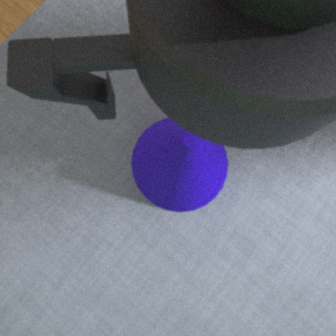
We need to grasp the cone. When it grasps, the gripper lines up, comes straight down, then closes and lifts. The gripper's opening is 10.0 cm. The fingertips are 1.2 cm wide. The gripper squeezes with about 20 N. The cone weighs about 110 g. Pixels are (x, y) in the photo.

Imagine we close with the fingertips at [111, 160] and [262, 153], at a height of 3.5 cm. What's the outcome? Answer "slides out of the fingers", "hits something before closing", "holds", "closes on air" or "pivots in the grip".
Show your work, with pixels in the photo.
Way in: clear.
The fingers overlap it by 4.2 cm from their tips.
Width at the pads: 4.2 cm
Once gripped, the pads press on it about 25° from head-on.
Weight: about 110 g
Center of mass: [181, 157], 0.2 cm horizontally from the middle of where it's gripped
The pads can hold that.
Answer: holds
